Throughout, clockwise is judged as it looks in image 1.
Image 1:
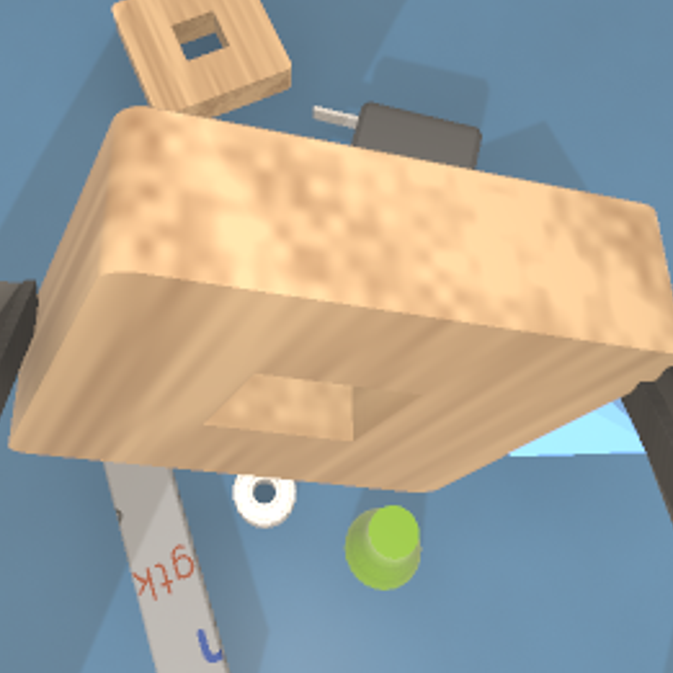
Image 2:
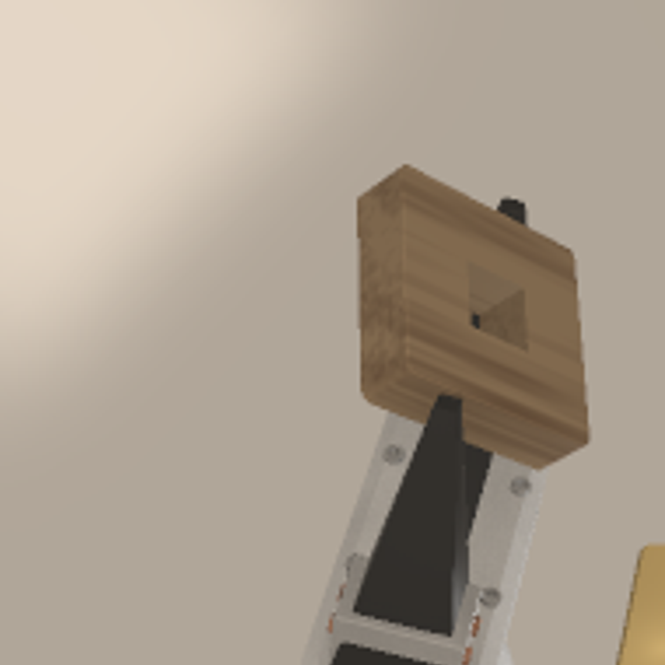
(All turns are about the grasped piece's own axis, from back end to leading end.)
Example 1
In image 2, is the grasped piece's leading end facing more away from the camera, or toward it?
Toward

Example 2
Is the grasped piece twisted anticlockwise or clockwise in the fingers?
Clockwise
